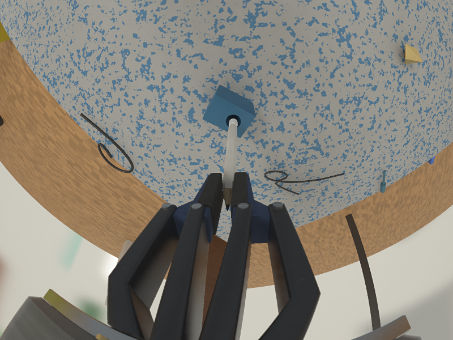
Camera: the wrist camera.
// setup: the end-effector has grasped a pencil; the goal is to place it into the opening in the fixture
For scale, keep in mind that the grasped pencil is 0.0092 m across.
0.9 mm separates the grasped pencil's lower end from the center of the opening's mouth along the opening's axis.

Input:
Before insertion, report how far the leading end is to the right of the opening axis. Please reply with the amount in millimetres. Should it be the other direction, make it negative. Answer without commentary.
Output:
0.0

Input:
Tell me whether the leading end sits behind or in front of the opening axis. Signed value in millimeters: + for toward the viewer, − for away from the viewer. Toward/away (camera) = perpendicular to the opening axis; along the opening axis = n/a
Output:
0.0

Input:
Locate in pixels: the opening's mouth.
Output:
(233, 121)

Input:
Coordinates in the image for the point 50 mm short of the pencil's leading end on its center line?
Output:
(231, 146)

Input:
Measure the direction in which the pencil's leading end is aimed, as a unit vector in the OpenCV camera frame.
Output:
[0.06, -0.66, 0.75]

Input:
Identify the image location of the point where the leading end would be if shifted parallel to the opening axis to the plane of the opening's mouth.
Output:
(233, 121)

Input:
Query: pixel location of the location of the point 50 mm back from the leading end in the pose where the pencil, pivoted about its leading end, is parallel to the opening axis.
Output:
(231, 146)
